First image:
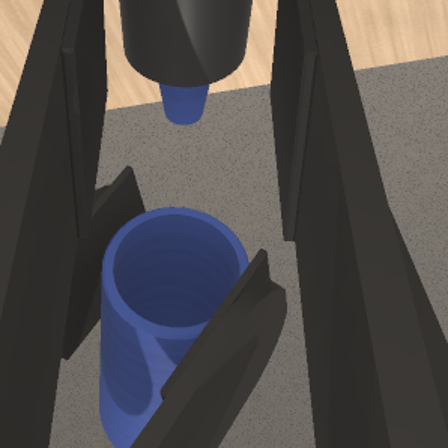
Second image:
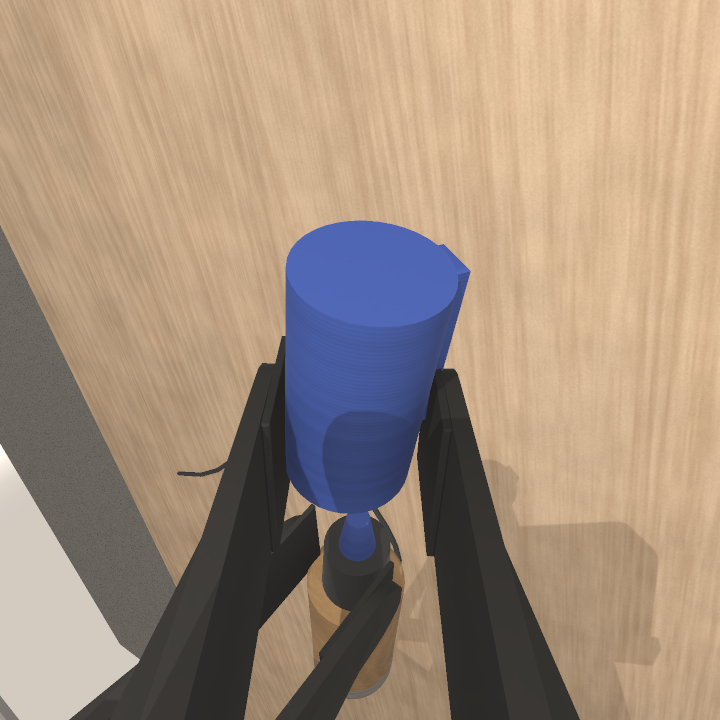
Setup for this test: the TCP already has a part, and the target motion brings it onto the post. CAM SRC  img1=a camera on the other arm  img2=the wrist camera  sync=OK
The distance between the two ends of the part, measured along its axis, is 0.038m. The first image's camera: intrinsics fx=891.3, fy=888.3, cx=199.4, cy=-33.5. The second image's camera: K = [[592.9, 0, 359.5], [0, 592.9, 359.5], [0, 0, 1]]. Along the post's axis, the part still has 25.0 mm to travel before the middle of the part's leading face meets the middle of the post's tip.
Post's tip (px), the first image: x=183, y=111
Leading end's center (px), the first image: x=176, y=267
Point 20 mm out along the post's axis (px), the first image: x=181, y=217
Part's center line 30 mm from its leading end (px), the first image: x=164, y=377
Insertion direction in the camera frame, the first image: [0.02, -0.81, -0.59]
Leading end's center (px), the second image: x=347, y=459
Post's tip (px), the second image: x=358, y=517
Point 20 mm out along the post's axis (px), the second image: x=360, y=458
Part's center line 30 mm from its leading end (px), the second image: x=365, y=320
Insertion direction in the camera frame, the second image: [-0.02, 0.70, 0.71]
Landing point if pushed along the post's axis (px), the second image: x=346, y=535
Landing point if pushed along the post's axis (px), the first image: x=178, y=138
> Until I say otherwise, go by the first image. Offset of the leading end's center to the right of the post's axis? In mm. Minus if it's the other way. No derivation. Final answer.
-0.5
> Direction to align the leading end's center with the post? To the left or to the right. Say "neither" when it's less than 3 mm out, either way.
neither
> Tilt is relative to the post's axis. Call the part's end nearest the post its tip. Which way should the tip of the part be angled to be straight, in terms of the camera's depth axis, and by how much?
Away from the camera, 3°
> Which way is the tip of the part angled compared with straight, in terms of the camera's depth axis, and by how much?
Toward the camera, 3°
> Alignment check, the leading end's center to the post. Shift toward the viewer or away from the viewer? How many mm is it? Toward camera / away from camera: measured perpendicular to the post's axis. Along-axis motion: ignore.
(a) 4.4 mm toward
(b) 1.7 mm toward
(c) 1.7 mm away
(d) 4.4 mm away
d
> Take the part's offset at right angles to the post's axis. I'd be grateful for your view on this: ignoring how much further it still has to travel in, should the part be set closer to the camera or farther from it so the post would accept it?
farther
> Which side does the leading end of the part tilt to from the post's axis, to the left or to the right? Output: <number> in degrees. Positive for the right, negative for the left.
3
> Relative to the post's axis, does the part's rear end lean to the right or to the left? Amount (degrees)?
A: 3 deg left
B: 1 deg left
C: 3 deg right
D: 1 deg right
A
